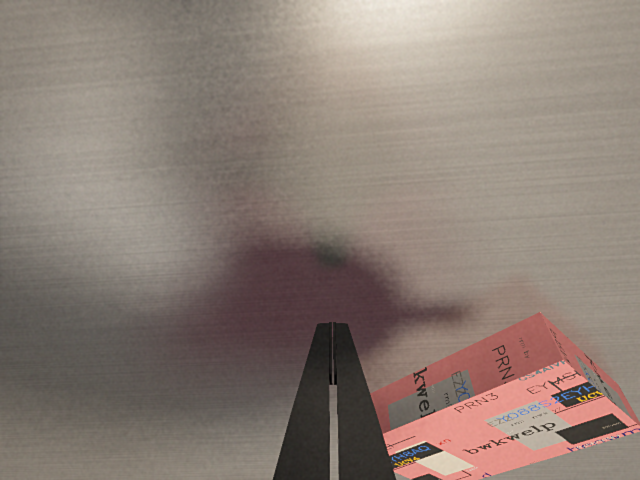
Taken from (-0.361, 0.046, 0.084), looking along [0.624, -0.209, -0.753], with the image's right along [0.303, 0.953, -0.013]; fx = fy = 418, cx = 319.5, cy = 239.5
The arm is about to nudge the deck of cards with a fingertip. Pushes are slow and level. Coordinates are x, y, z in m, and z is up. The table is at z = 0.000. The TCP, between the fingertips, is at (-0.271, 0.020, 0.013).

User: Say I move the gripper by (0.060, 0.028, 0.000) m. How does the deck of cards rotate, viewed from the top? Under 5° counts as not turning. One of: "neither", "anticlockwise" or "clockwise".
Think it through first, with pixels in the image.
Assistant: The push goes from (332, 327) to (458, 413).
In the image, it goes mostly right.
The center of mass is at (480, 417). Projected to the push's height, it's at (483, 428).
The push's line passes through the center of mass.
Pushing right, through the center of mass, slides it with almost no turn.
Answer: neither
